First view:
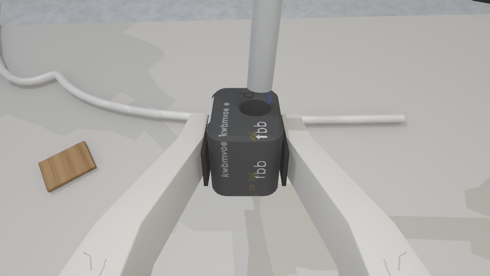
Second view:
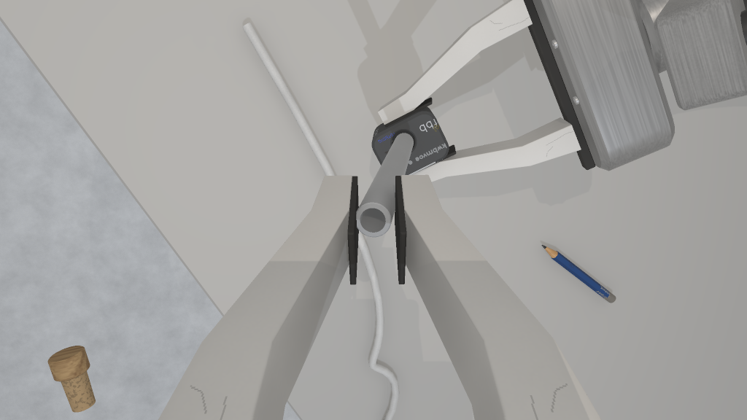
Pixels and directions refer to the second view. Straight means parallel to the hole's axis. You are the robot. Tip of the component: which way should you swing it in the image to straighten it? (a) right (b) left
b

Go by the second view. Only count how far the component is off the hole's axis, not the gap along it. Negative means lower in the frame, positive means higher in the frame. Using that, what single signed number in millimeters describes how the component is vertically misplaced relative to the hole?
+1.9 mm

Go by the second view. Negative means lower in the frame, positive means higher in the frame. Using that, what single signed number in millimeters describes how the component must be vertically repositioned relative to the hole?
-1.9 mm
